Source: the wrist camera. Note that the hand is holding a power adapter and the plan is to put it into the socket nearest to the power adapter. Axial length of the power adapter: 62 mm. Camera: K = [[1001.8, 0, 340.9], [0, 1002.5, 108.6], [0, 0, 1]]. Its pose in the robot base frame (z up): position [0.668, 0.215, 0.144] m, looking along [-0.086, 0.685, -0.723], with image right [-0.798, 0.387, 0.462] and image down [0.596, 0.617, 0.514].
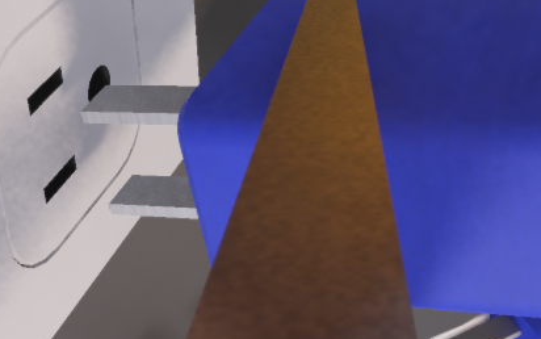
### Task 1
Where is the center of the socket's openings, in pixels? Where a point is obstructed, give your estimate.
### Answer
[75, 112]
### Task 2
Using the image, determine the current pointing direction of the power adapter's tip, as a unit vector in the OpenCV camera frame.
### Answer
[-0.95, -0.02, 0.31]
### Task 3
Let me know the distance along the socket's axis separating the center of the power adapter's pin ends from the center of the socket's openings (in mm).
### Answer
5 mm
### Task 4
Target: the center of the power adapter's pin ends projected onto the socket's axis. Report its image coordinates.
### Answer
[111, 120]
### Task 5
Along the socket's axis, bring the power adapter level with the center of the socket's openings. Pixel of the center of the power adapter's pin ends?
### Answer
[91, 120]
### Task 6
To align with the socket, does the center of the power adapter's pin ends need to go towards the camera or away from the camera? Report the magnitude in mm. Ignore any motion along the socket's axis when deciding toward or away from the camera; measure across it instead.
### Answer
Towards, 4 mm
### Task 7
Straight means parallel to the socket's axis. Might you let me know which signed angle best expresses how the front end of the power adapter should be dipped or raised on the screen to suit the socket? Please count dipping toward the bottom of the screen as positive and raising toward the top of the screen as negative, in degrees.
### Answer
-9°
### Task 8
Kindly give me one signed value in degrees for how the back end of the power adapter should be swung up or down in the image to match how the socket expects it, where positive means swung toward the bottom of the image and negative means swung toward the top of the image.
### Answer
+9°
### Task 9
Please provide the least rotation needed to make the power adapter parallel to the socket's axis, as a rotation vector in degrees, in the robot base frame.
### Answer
[-6, 5, -8]
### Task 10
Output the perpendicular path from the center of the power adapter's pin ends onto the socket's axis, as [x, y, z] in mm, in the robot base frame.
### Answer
[0.4, -3.8, 2.2]
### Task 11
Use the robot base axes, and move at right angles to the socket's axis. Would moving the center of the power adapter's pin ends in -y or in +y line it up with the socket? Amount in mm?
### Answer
-y, 4 mm
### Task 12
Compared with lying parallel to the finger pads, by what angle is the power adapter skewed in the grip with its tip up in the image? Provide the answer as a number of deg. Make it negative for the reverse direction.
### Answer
-5
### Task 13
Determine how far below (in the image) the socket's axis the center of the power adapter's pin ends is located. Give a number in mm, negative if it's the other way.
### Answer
1
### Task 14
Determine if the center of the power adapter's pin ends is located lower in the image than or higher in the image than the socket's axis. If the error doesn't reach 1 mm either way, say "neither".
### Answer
neither
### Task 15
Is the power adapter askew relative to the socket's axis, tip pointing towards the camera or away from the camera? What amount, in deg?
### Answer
Away, 6°
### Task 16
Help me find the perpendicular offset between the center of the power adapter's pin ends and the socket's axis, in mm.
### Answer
4 mm
